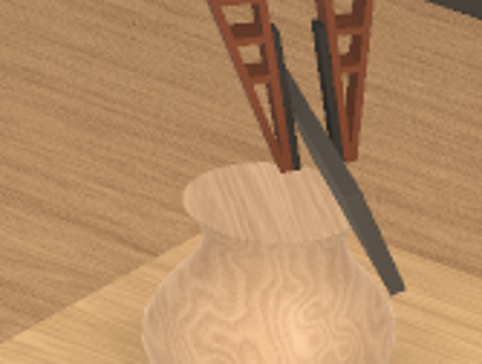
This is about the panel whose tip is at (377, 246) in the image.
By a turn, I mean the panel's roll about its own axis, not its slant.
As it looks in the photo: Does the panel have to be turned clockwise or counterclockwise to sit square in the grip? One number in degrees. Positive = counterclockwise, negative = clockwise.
-15
